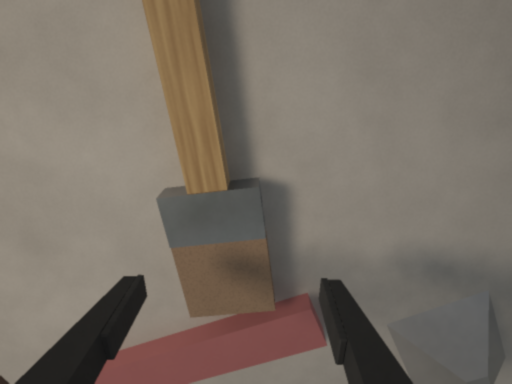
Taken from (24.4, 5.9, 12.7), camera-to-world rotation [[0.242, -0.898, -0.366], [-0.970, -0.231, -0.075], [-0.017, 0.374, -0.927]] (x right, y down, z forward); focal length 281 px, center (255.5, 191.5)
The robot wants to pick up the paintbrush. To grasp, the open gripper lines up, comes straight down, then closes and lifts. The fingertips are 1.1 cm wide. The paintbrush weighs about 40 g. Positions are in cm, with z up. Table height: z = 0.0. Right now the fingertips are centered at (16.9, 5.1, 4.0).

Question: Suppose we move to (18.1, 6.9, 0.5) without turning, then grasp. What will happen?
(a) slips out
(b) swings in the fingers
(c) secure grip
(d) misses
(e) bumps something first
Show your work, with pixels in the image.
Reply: Open fingertips: (139, 209) and (277, 211)
Their height above the table: 0.5 cm
Way in: clear.
The fingers overlap it by 0.8 cm from their tips.
Width at the pads: 4.7 cm
Once gripped, the pads press on it about 5° from head-on.
Weight: about 40 g
Center of mass: (212, 202), 0.5 cm horizontally from the middle of where it's gripped
The pads can hold that.
Answer: c
